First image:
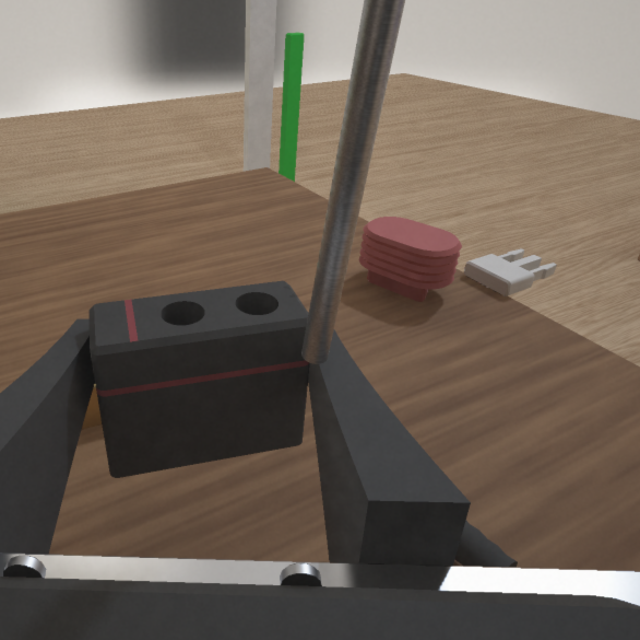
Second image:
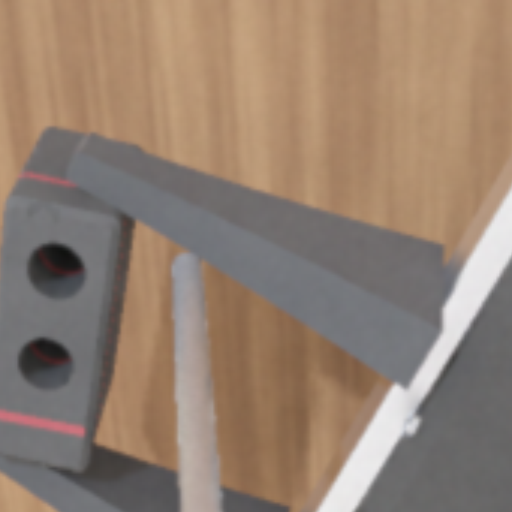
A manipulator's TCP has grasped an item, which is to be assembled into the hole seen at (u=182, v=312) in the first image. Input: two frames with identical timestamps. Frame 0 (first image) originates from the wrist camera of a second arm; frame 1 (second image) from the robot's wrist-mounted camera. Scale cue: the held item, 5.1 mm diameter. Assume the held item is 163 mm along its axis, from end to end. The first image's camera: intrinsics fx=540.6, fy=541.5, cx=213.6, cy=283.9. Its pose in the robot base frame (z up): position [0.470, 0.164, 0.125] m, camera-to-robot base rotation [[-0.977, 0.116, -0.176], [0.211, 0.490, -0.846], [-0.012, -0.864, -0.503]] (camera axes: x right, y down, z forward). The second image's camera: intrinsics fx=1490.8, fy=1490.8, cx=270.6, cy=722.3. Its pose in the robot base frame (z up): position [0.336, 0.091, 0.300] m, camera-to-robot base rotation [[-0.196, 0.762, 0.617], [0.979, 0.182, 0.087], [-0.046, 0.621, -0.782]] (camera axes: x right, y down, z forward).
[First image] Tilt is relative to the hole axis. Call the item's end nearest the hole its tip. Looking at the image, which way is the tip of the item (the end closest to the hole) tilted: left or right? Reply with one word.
left
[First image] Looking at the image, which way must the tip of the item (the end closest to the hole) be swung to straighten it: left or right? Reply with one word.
right
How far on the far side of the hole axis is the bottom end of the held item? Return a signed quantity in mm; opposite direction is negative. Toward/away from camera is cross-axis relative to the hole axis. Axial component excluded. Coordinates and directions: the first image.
-14.6
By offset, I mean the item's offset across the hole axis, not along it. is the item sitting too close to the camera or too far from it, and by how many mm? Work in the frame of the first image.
too close to the camera, 14.6 mm
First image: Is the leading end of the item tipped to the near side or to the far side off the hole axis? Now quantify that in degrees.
6° to the far side
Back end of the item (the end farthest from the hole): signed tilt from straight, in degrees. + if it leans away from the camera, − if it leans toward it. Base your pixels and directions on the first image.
-6°
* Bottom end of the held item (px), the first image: (314, 354)
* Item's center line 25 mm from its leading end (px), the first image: (336, 246)
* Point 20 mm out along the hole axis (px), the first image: (178, 230)
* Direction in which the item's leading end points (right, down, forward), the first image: [-0.04, 0.81, 0.59]
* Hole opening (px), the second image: (45, 364)
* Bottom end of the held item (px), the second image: (187, 267)
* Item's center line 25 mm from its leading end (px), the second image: (191, 329)
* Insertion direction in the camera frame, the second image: [0.05, -0.62, 0.78]
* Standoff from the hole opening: 0.4 mm
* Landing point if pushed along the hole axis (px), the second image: (187, 266)
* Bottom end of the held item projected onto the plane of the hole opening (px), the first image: (314, 356)
